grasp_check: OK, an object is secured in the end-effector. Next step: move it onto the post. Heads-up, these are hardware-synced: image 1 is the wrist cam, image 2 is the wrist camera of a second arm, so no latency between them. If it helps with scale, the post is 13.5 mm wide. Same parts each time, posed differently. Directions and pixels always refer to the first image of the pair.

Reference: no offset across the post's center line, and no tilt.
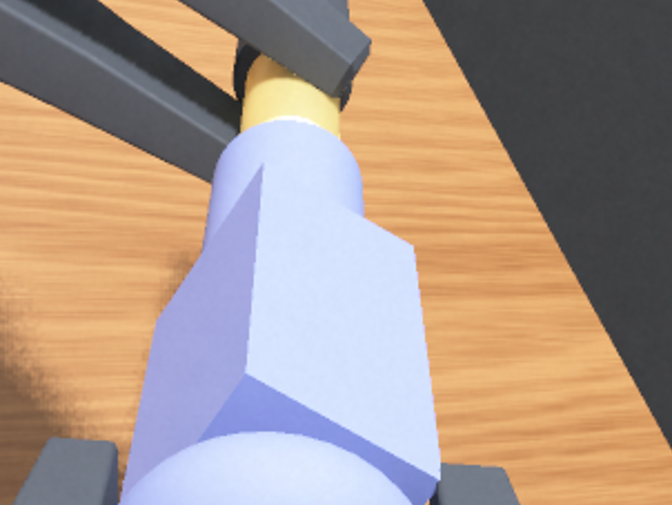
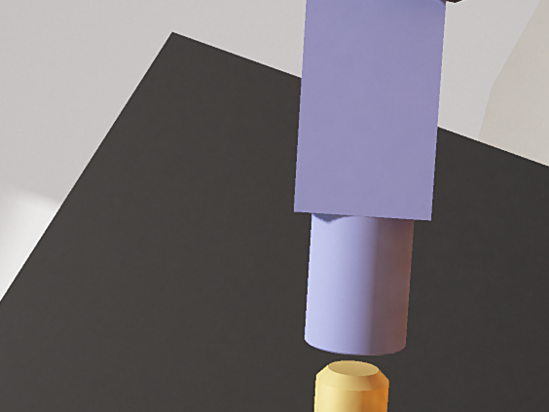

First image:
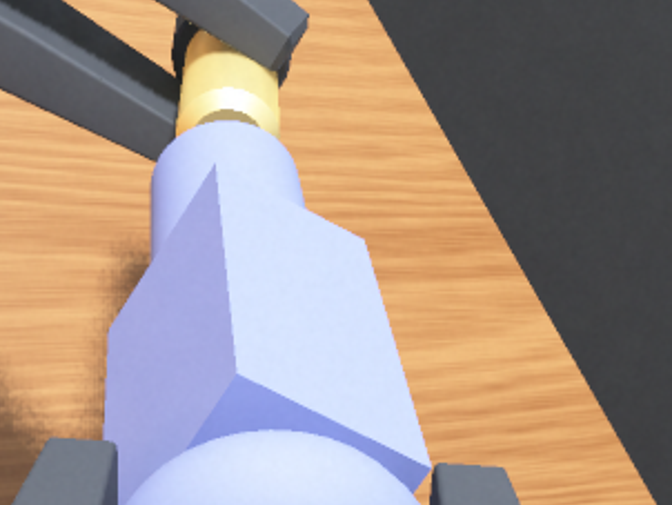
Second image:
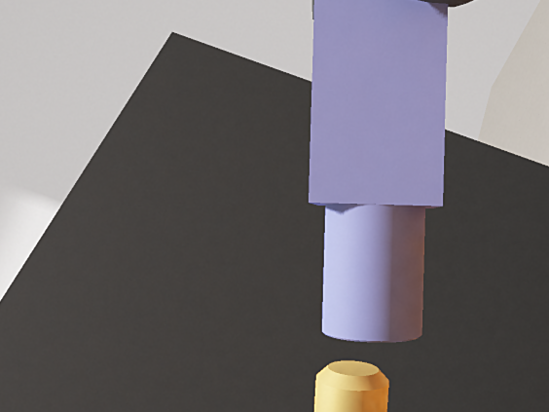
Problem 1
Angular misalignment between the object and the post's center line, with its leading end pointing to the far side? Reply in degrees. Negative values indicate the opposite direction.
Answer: 0
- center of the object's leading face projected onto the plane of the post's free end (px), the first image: (225, 166)

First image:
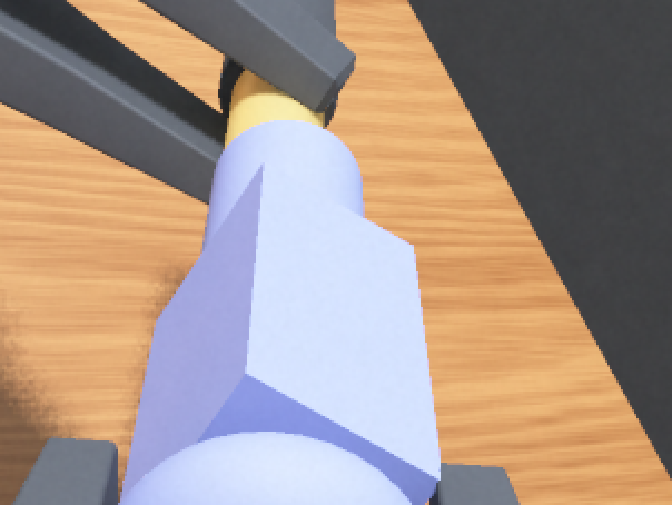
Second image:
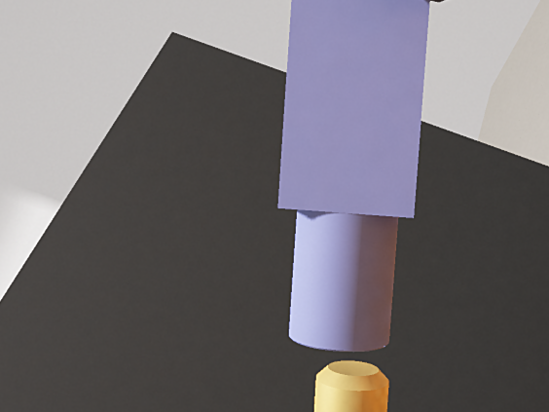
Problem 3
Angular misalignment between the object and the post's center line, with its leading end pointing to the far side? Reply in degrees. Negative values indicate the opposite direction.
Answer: 0
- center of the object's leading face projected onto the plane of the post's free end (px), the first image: (288, 170)
